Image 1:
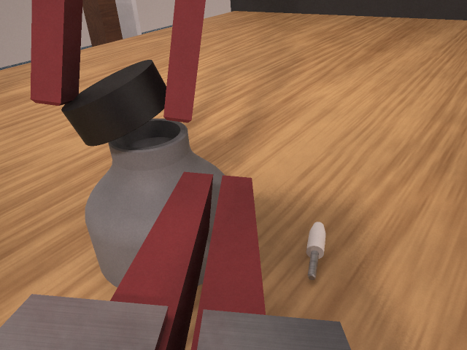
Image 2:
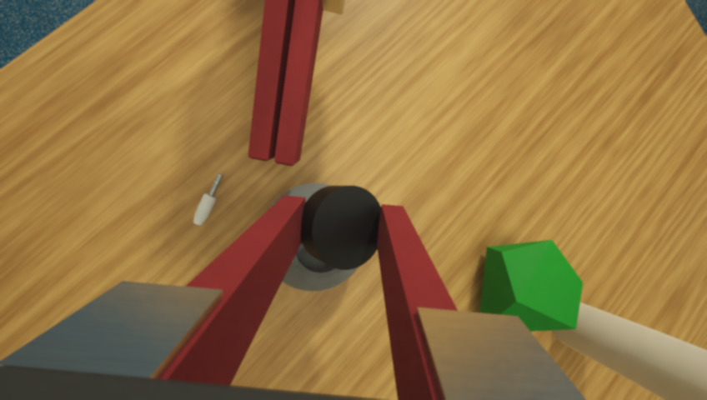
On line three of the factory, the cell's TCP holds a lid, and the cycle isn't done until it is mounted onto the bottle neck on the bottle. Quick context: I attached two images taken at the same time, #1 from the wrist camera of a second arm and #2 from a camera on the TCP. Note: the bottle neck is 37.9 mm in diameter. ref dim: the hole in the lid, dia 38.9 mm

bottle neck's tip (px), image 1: [148, 133]
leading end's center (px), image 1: [128, 118]
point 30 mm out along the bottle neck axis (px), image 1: [136, 70]
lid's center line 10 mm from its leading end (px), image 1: [115, 98]
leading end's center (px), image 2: [334, 223]
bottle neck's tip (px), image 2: [322, 246]
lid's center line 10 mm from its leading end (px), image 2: [344, 226]
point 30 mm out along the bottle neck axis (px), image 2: [329, 256]
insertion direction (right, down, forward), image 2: [-0.22, -0.01, 0.98]
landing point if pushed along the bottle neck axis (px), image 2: [331, 221]
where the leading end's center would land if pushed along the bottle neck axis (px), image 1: [134, 147]
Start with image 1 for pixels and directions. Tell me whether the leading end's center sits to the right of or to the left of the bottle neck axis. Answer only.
left
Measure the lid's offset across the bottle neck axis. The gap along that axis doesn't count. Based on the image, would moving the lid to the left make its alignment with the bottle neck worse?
Yes
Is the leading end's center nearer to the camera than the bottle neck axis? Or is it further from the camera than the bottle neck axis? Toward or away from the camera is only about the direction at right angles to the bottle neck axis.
nearer
